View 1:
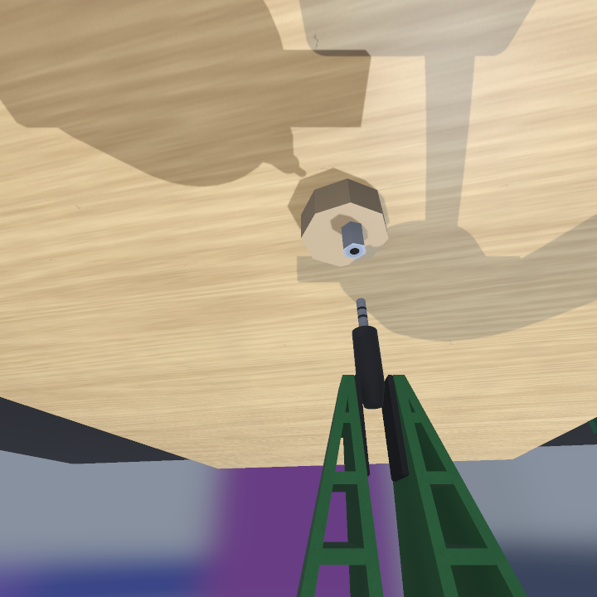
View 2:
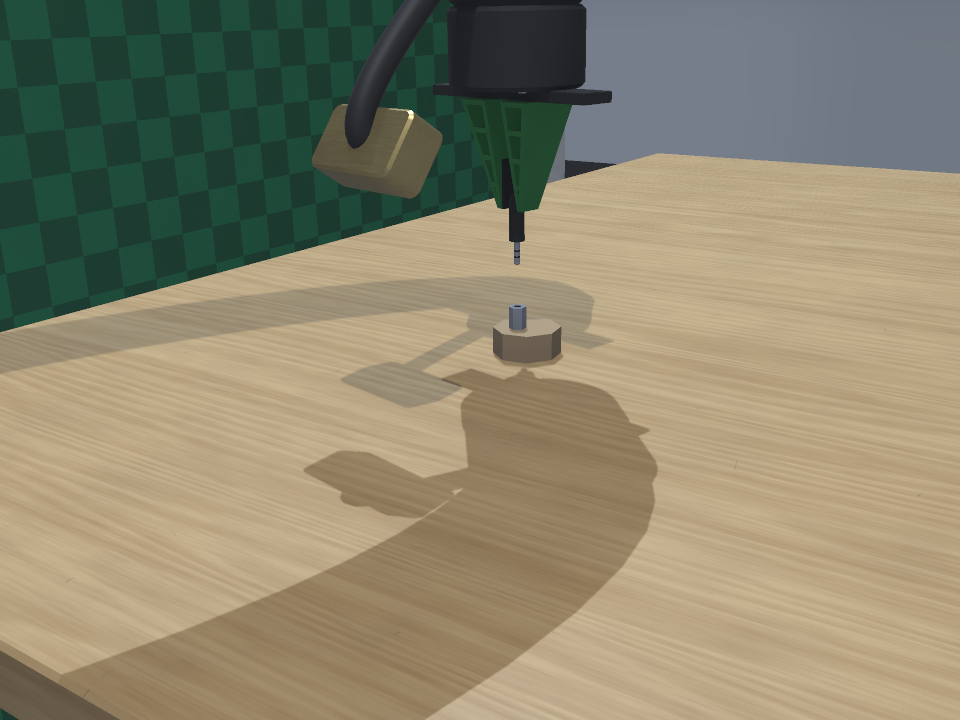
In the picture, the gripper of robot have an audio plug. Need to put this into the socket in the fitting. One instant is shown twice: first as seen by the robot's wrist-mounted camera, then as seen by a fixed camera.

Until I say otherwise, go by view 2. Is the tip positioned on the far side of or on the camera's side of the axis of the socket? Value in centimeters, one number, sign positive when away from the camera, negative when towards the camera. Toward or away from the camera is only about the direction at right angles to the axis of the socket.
0.00
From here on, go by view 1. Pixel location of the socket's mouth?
(354, 251)
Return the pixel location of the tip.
(360, 299)
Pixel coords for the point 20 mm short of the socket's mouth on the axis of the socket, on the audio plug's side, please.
(359, 289)
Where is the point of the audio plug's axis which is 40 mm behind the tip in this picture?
(373, 404)
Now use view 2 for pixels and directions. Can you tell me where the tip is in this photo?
(517, 264)
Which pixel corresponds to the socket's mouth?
(517, 306)
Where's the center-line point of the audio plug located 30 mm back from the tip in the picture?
(516, 212)
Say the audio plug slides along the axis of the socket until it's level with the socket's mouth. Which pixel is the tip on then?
(517, 306)
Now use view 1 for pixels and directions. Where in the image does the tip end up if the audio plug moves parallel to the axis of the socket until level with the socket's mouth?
(354, 251)
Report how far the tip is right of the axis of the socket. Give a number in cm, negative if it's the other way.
0.00
